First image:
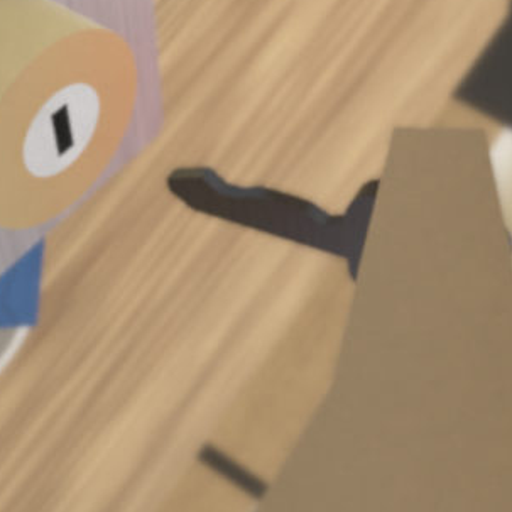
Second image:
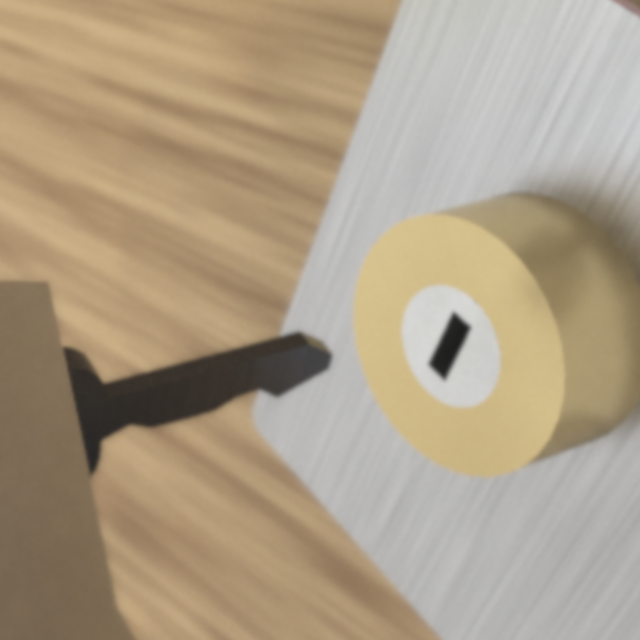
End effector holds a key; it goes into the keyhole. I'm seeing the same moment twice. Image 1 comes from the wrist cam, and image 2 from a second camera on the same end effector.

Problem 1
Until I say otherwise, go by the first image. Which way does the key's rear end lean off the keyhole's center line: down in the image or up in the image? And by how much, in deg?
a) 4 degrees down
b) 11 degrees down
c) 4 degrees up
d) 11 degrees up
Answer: d
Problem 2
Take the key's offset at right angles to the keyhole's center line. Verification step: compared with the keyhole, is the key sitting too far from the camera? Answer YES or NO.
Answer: YES
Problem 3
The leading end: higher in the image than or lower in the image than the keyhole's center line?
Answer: Higher
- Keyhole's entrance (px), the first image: [62, 130]
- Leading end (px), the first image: [171, 179]
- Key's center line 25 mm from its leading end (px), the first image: [356, 236]
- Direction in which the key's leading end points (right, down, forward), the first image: [-0.93, -0.26, 0.28]
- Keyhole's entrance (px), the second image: [449, 346]
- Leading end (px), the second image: [325, 355]
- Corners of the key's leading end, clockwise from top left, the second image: [322, 340], [333, 354], [329, 369], [318, 355]
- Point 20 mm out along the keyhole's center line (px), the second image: [296, 394]
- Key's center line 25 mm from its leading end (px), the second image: [89, 419]
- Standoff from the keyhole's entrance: 15 mm
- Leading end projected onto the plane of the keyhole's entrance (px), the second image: [437, 321]
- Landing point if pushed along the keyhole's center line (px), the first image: [77, 126]
